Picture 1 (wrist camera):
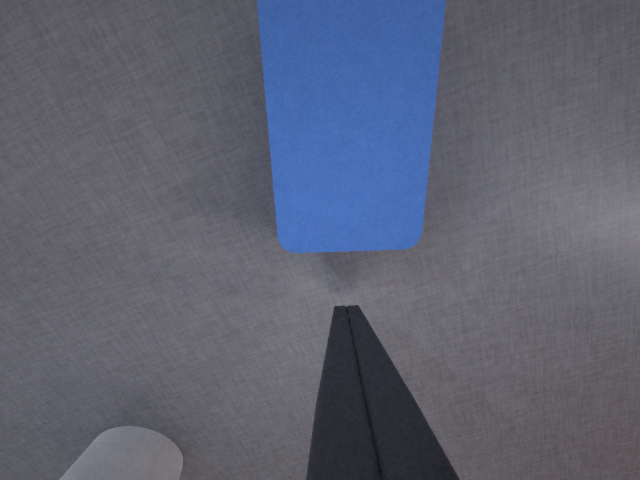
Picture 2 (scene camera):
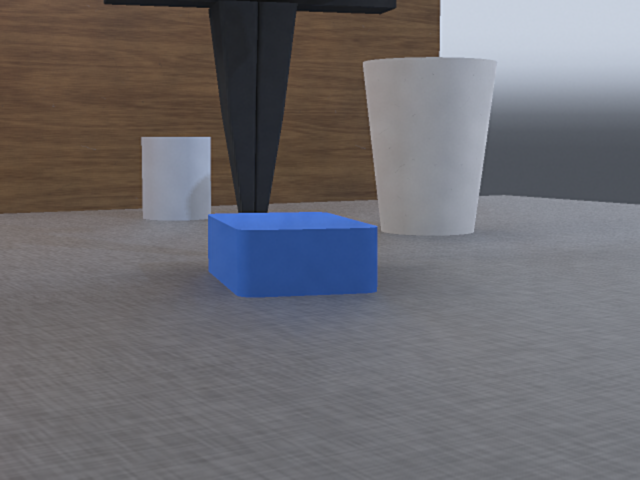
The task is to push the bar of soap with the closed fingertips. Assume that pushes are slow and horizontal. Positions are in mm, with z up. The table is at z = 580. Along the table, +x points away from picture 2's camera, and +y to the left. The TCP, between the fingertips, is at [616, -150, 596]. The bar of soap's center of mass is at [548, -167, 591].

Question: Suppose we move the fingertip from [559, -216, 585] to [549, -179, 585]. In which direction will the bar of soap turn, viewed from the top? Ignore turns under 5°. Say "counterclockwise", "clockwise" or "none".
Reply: none
